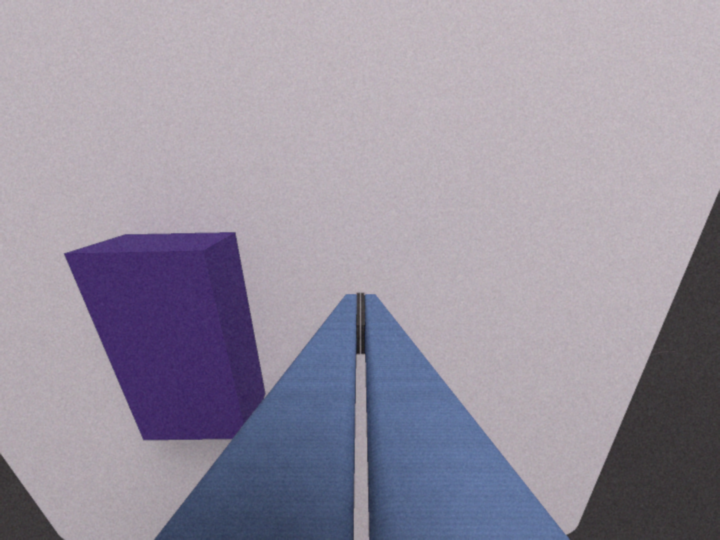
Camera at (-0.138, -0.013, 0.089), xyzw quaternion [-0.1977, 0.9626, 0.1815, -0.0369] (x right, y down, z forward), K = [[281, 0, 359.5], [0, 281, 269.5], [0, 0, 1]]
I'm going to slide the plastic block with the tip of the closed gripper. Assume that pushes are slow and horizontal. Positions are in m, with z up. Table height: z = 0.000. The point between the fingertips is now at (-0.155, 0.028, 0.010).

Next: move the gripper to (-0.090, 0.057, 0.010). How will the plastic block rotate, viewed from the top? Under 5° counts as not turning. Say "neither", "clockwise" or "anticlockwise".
anticlockwise

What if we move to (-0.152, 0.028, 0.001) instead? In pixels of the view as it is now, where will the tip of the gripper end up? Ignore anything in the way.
(350, 292)

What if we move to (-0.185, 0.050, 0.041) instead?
(431, 476)
